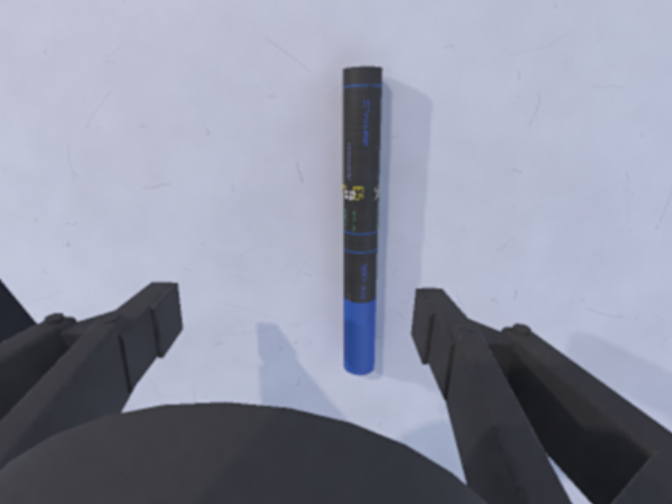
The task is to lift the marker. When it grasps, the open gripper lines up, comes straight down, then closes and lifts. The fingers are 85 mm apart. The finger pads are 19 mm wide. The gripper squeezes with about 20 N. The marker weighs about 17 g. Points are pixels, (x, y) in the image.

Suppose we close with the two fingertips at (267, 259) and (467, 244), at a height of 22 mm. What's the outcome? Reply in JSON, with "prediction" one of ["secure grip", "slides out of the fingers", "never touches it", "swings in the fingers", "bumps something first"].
{"prediction": "never touches it"}
